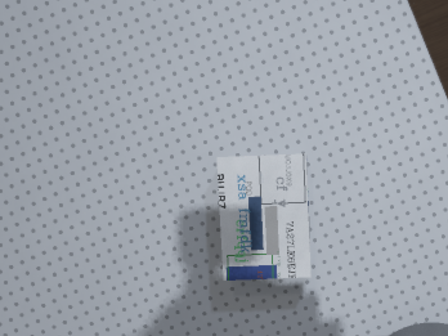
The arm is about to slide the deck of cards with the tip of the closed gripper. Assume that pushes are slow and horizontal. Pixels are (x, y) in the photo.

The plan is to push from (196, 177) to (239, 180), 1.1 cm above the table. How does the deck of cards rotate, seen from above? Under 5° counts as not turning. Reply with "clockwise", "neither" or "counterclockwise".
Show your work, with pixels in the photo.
In the photo, it goes mostly right.
The center of mass is at (266, 216).
The push's line passes above the center of mass.
Pushing right, above the center of mass, turns it clockwise.
Answer: clockwise
